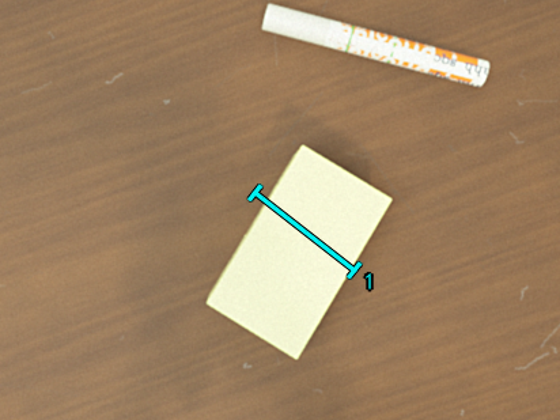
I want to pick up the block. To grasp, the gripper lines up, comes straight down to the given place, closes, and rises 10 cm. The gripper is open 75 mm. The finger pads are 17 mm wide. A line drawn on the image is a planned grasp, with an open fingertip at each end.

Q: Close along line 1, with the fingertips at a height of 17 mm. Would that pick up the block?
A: Yes
